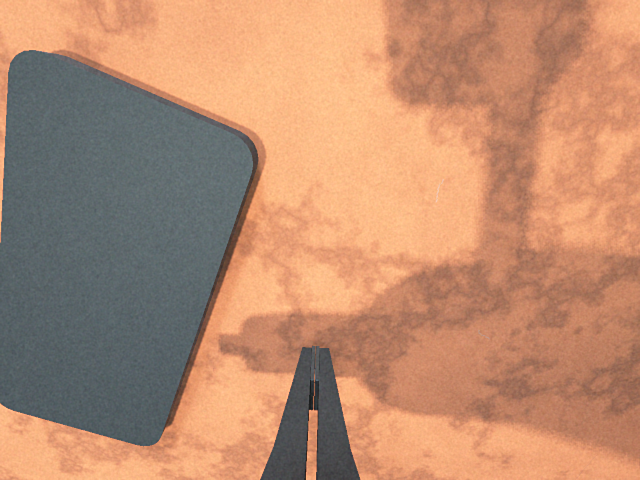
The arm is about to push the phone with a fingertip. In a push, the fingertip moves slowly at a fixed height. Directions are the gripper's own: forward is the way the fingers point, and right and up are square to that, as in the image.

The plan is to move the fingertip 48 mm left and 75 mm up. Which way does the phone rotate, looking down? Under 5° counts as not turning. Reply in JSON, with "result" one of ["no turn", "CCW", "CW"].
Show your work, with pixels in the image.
The push goes from (315, 360) to (177, 182).
In the image, it goes mostly up.
The center of mass is at (109, 292).
The push's line passes right of the center of mass.
Pushing up, right of the center of mass, turns it counterclockwise.
Answer: {"result": "CCW"}
